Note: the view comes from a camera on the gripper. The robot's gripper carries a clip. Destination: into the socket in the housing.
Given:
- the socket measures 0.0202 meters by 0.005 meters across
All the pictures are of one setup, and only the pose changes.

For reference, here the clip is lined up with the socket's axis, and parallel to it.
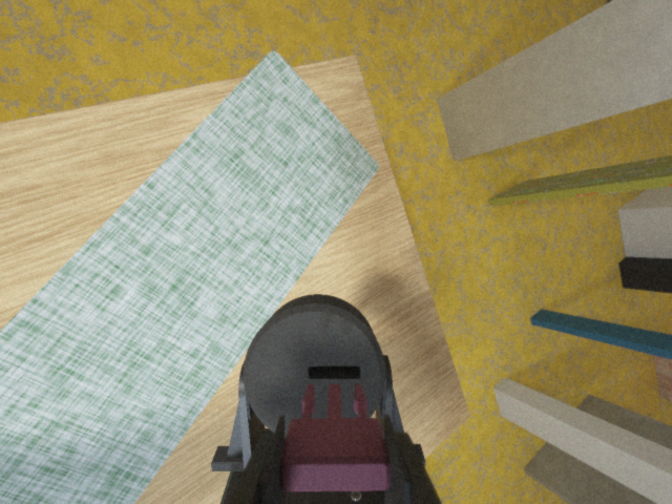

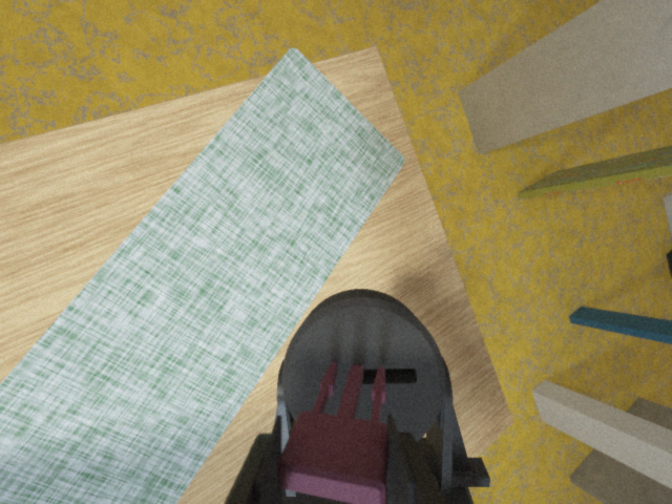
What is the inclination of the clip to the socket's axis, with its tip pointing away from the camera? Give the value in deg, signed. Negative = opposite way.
-15

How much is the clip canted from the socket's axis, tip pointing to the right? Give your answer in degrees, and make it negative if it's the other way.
11

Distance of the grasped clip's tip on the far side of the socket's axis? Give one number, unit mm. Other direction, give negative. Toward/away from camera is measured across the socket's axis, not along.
-4

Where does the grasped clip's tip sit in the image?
[357, 370]

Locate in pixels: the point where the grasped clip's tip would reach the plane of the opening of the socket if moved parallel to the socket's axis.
[357, 367]

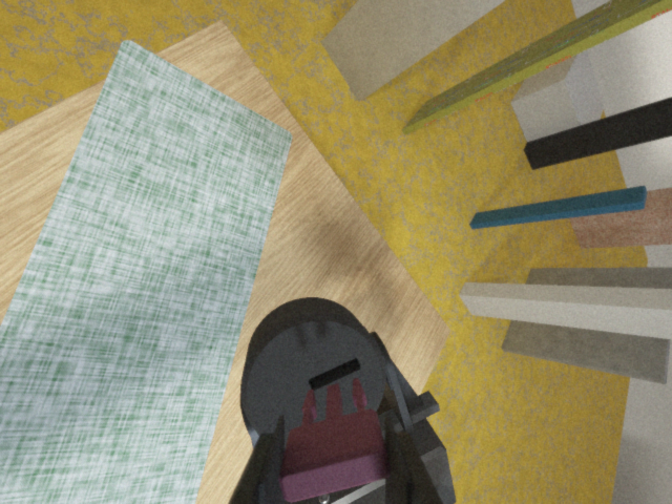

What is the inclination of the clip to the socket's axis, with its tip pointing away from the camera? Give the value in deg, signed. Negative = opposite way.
8

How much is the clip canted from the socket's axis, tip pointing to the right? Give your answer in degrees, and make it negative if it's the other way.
9

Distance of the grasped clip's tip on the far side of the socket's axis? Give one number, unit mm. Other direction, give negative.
-2

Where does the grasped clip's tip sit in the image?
[334, 390]

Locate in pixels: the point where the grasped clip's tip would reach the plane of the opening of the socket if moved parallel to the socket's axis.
[328, 372]

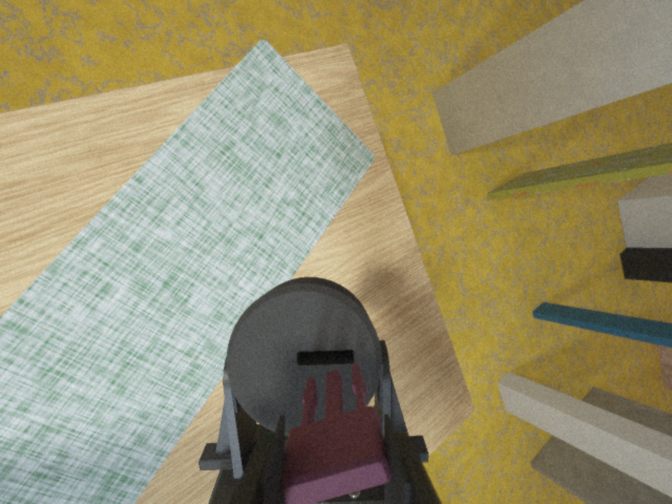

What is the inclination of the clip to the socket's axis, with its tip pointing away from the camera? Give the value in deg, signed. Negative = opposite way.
-10

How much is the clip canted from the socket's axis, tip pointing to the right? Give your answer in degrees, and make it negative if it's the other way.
0

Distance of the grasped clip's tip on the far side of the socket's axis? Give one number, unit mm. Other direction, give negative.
4

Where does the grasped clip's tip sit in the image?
[334, 375]

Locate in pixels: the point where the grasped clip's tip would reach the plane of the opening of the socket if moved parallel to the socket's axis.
[334, 369]

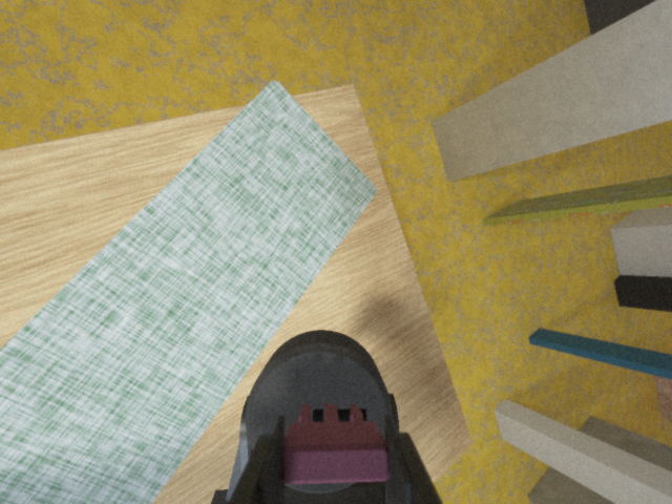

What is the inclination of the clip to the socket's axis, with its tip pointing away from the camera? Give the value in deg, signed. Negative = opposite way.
10

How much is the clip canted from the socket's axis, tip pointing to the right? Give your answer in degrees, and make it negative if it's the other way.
-2

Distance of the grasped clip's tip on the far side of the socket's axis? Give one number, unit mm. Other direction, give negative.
-7

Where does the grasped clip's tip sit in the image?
[329, 411]

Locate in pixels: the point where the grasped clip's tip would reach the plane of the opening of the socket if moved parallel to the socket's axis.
[329, 396]

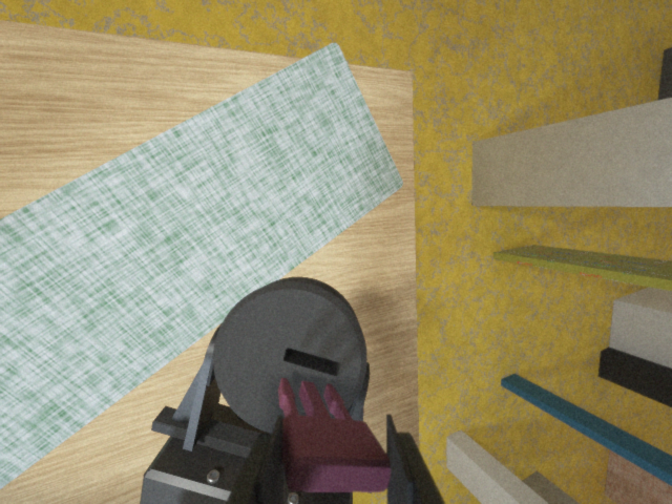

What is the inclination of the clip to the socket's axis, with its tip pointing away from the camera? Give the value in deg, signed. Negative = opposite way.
-2

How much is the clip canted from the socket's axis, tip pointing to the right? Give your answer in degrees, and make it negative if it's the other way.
-17

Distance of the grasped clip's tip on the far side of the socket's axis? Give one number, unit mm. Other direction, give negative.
6

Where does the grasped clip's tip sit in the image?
[305, 387]

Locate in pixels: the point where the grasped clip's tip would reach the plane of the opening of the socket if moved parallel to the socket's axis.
[307, 378]

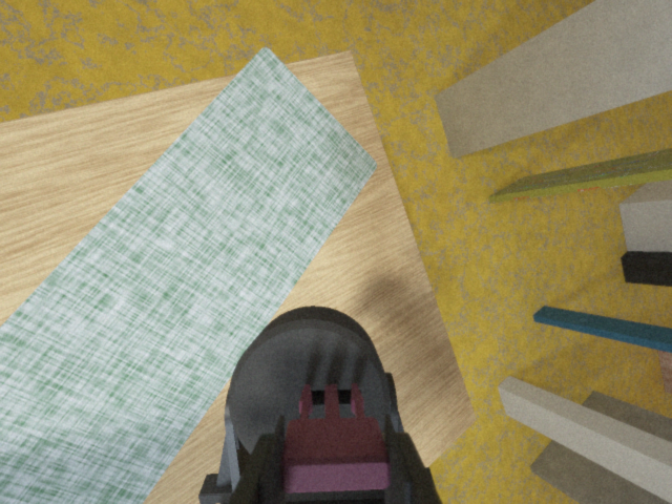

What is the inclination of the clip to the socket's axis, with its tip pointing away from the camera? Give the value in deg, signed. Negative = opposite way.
0

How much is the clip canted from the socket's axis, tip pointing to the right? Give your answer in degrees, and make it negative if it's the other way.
-2

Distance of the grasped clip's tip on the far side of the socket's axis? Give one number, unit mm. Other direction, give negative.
-3

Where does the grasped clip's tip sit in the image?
[330, 390]

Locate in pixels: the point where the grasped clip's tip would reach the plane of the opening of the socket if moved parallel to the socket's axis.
[330, 389]
